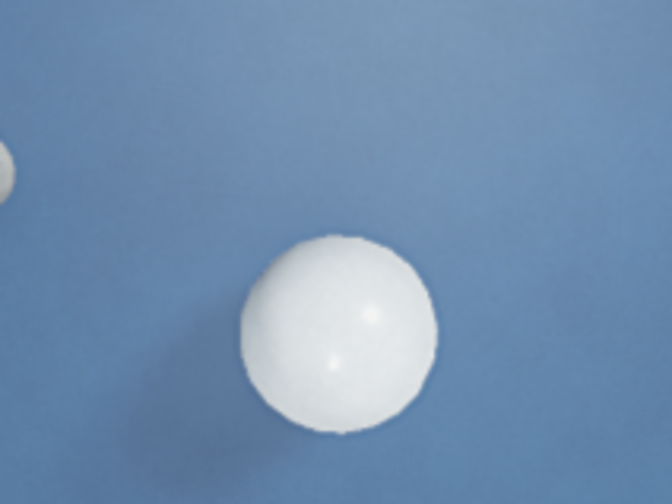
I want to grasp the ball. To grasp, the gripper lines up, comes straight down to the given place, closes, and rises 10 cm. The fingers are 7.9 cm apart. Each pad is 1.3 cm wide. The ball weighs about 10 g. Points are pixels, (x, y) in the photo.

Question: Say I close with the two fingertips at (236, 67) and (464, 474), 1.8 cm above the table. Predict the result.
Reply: It's held firmly, and lifts cleanly.
